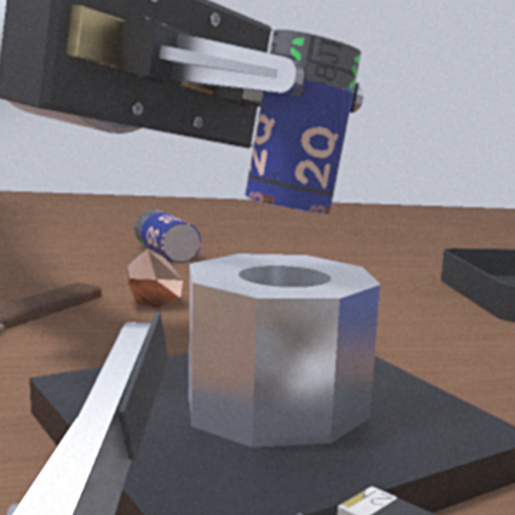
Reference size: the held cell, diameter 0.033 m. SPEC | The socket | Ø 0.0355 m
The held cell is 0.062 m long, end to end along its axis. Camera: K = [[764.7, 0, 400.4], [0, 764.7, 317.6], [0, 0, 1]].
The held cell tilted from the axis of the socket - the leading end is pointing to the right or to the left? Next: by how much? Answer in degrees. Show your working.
Leading end at [287, 204]
50 mm back along its center line: [312, 71]
If it were straight, that would be at [293, 67]
The difference has a component of 19.2 px to the right
At about 2.75 px/mm, that's 19.2 / 2.75 = 7.0 mm
Its back end leans asin(7.0 / 50) = 8° that way, so its leading end points to the left
=> Left, 8 degrees

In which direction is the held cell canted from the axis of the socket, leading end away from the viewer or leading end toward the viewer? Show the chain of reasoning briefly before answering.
If it were straight, the held cell would be seen about 82° from end-on
It's seen about 86° from end-on
Its back end leans 86 - 82 = 4° away from the viewer, so its leading end points toward the viewer
=> Toward
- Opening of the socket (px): [285, 275]
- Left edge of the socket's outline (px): [238, 273]
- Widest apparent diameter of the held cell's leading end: 87 px
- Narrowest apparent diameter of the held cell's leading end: 7 px
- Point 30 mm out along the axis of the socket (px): [288, 198]
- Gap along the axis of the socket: 26.8 mm
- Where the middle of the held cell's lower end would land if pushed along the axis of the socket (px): [284, 272]
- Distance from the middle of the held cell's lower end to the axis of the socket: 5.2 mm
